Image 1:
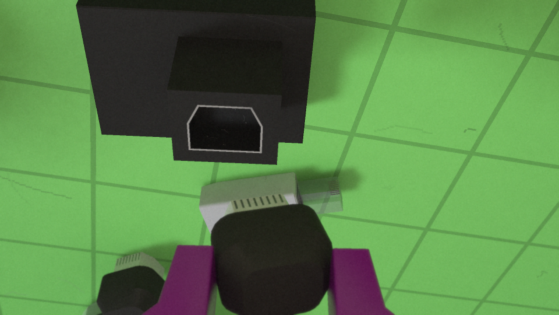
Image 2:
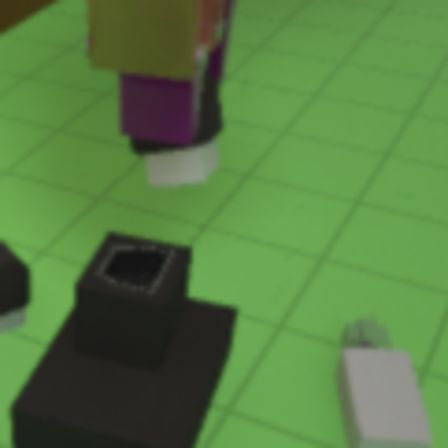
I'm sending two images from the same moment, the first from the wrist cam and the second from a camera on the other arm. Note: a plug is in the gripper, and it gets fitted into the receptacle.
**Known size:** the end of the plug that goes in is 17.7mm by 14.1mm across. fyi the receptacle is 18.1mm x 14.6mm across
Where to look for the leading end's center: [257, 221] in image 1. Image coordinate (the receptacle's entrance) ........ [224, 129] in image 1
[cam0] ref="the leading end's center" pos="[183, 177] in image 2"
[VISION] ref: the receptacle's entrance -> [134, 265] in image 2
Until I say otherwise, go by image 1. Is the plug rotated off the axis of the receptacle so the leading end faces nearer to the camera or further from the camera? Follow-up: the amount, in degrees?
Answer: 18 deg further
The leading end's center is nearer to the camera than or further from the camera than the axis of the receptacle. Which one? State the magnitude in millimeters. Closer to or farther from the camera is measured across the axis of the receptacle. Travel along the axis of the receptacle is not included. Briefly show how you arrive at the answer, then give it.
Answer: Image 1: leading end at [257, 221], receptacle at [224, 129]
Image 2: leading end at [183, 177], receptacle at [134, 265]
Let g be the gap along the axis, d the offset away from image 1's camera, and s the offset to the right in image 1
s ≈ 9.6 mm
In image 1 it looks 20.9 mm out along the axis: 0.68 g + 0.73 d - 0.03 s = 20.9
In image 2 it looks 22.3 mm out along the axis: 0.82 g - 0.18 d + 0.54 s = 22.3
Solving: g = 22.6 mm, d = 8.0 mm
Answer: 8.0 mm further
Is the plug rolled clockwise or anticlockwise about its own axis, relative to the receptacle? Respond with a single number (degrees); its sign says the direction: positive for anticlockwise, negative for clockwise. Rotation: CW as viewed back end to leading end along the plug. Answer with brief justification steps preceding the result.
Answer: Across its leading end, its midline runs from [220, 227] to [293, 216]
Matched to the receptacle, that would run from [220, 226] to [293, 217]
So it's rolled about 2° anticlockwise
Answer: 2
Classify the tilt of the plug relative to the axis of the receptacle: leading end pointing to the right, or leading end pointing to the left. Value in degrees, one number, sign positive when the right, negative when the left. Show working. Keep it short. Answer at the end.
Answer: Leading end at [257, 221]
20 mm back along its center line: [276, 273]
If it were straight, that would be at [254, 293]
The difference has a component of 20.4 px to the right
At about 4.68 px/mm, that's 20.4 / 4.68 = 4.4 mm
Its back end leans asin(4.4 / 20) = 13° that way, so its leading end points to the left
Answer: -13
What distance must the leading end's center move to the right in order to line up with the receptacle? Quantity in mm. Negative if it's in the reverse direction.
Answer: -9.6
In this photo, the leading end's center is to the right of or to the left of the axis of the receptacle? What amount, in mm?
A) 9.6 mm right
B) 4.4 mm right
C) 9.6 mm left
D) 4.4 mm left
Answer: A
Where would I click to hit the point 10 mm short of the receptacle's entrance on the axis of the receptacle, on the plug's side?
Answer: [222, 157]
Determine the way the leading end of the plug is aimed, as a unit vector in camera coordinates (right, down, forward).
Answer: [-0.23, -0.46, 0.85]
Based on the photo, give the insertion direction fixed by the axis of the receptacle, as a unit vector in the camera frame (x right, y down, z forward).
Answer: [0.01, -0.71, 0.71]
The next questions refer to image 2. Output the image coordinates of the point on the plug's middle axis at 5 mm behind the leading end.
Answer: [180, 157]
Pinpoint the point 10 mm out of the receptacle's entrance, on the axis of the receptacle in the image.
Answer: [136, 233]
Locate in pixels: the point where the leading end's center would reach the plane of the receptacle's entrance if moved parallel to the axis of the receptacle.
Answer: [176, 253]
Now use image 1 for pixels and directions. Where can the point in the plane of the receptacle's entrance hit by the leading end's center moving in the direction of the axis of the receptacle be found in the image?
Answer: [260, 154]
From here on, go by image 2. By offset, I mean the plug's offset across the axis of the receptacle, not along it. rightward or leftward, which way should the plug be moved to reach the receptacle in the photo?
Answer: leftward
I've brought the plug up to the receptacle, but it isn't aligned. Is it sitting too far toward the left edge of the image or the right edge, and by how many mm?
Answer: The right edge, 10.4 mm
